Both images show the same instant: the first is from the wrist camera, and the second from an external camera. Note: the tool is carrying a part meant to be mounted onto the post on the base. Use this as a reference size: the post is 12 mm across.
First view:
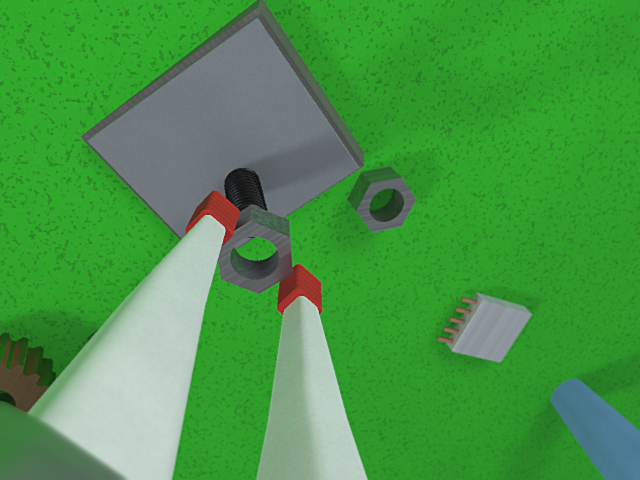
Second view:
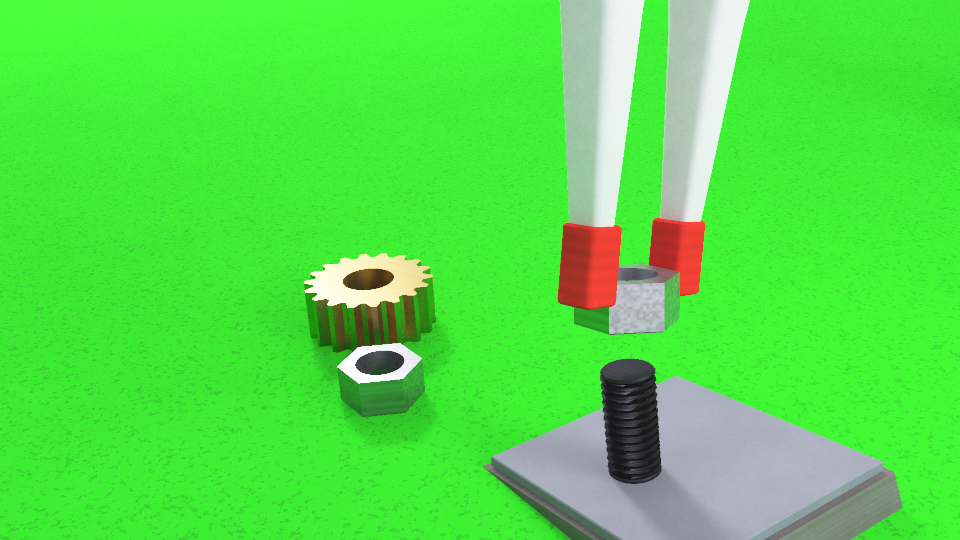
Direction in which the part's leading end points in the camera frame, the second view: [0.03, 0.98, 0.20]
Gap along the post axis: 11.1 mm
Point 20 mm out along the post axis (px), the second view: [620, 281]
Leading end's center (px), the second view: [627, 322]
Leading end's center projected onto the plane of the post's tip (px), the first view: [252, 220]
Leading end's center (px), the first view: [255, 240]
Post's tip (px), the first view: [249, 222]
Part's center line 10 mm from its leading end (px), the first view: [254, 258]
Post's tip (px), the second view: [627, 369]
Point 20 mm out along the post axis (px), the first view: [256, 260]
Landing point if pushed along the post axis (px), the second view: [630, 370]
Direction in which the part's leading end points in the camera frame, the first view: [-0.05, -0.46, 0.88]
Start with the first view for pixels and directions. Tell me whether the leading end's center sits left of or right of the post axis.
Right
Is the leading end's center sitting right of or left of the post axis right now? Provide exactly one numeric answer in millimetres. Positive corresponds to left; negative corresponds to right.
-0.8
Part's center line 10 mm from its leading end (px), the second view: [626, 275]
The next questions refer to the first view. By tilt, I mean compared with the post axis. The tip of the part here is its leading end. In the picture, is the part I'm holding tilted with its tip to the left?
No
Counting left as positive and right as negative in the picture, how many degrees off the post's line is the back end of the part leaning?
7°
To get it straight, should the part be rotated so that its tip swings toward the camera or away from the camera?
Toward the camera
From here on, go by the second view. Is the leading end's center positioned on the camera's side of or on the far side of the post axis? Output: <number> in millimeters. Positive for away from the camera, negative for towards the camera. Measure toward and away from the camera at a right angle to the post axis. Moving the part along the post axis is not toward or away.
-0.7
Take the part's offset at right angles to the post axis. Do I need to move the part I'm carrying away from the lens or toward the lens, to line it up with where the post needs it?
I need to move it away from the lens.
